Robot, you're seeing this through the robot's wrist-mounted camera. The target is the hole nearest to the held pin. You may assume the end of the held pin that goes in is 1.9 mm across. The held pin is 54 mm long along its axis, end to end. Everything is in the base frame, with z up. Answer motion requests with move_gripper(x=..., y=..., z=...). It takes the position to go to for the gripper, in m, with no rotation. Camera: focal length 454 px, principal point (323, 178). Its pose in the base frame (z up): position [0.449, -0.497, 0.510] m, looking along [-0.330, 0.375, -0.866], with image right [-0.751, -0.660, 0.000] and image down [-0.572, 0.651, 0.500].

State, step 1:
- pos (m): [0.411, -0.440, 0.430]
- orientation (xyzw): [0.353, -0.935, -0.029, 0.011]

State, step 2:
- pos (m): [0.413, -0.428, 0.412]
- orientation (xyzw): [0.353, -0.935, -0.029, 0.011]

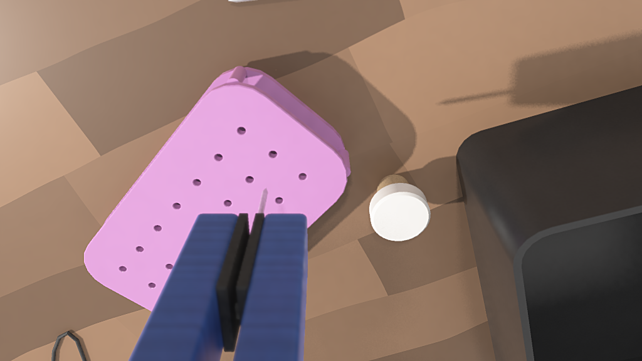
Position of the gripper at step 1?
[0.411, -0.440, 0.430]
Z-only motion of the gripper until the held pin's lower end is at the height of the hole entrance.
move_gripper(x=0.413, y=-0.428, z=0.388)
